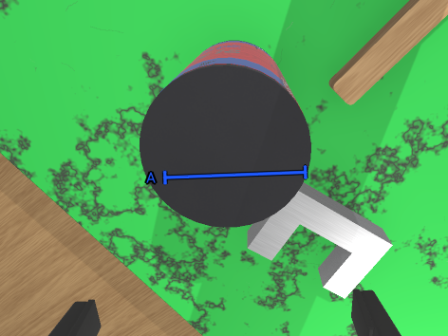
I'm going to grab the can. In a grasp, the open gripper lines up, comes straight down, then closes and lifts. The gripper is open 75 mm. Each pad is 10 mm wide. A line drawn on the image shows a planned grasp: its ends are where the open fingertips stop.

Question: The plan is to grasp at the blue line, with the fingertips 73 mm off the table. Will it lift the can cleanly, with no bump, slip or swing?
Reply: No.
